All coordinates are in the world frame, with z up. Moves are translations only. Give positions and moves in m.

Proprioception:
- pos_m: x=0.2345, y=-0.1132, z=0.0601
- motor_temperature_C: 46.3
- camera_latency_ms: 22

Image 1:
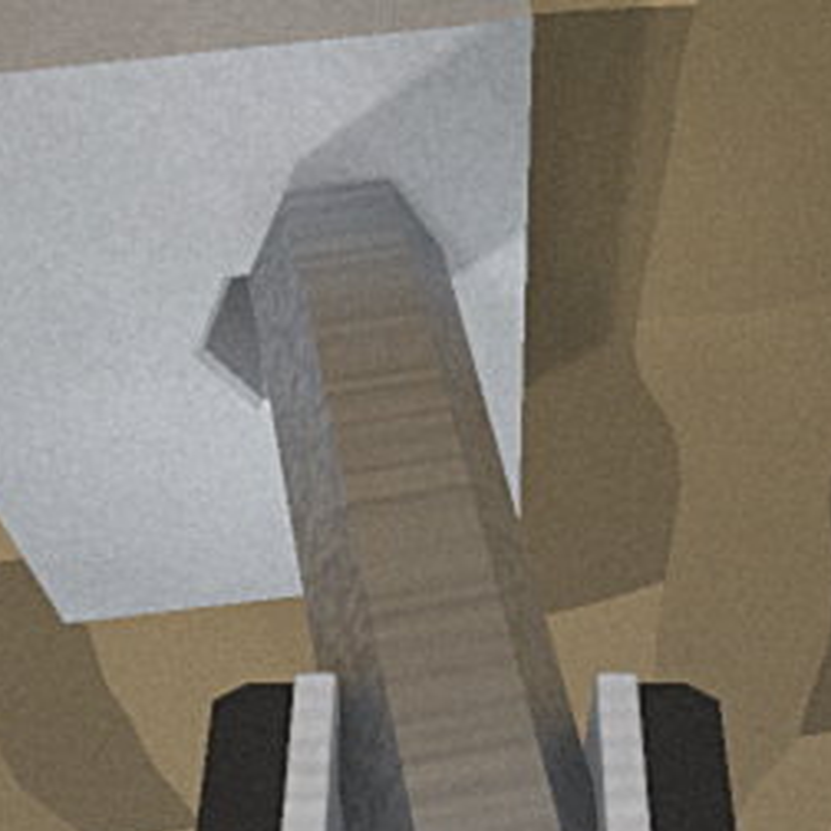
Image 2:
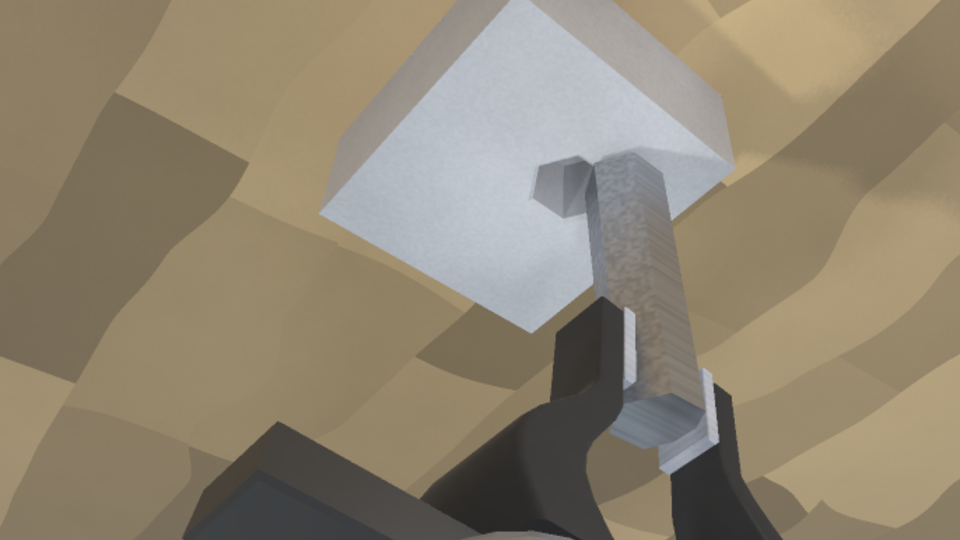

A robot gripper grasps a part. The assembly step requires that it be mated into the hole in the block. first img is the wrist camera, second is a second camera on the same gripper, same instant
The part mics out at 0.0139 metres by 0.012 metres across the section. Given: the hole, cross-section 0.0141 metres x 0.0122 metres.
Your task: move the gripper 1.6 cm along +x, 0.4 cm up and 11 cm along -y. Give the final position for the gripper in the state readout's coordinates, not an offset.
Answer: x=0.2505, y=-0.2232, z=0.0641
